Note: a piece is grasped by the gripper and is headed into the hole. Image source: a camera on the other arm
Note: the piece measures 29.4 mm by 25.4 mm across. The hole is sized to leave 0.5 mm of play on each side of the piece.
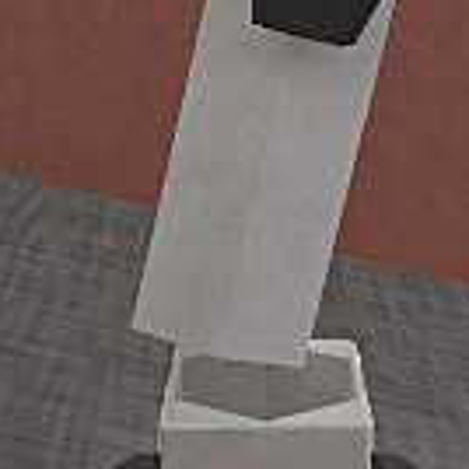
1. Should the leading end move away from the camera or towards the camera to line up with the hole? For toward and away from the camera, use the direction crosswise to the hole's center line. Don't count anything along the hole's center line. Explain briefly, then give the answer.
Leading end at (218, 339), hole at (266, 378)
Gap along the axis ≈ 5.3 mm
Pushed straight in, it lands at (218, 371)
Its miss has a component of 7.0 px away from the camera
Scale that way ≈ 2.56 px/mm
Offset = 7.0 / 2.56 = 2.7 mm
So: Towards
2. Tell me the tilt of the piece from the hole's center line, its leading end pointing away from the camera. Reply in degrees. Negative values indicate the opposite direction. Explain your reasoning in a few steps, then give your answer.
If it were straight, the piece would be seen about 69° from end-on
It's seen about 80° from end-on
Its rear end leans 80 - 69 = 11° away from the camera, so its leading end points towards the camera
So: -11
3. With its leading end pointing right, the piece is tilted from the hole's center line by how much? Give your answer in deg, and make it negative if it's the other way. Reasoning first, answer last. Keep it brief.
Leading end at (218, 339)
30 mm back along its center line: (265, 144)
If it were straight, that would be at (215, 141)
The difference has a component of 49.7 px right
At about 6.9 px/mm, that's 49.7 / 6.9 = 7.2 mm
Its rear end leans asin(7.2 / 30) = 14° that way, so its leading end points left
So: -14
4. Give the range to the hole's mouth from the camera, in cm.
15.7 cm
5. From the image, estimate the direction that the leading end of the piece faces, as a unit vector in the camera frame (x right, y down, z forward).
[-0.24, 0.96, 0.13]
